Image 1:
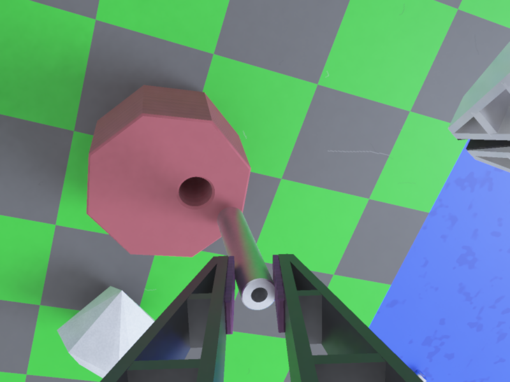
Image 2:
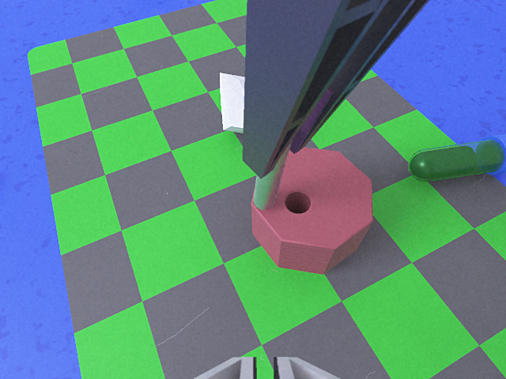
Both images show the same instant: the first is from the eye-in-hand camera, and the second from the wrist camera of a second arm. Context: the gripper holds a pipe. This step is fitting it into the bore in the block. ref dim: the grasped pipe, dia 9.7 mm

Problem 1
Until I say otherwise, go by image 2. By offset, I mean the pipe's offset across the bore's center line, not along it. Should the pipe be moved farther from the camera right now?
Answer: Yes
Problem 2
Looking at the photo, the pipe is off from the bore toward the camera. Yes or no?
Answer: Yes
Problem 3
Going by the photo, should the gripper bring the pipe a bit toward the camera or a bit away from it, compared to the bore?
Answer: A bit away from the camera, 2.9 mm.
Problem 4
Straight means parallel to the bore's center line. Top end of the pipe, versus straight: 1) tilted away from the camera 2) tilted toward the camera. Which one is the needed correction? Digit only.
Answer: 1
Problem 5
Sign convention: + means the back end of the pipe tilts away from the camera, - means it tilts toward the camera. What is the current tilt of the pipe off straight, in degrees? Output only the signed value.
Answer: -6
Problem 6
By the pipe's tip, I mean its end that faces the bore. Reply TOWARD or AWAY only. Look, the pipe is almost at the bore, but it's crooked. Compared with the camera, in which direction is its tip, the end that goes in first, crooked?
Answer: AWAY
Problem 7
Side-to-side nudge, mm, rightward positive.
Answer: 15.1 mm
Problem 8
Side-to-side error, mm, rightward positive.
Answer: -15.1 mm
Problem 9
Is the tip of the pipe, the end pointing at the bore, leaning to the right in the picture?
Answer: No
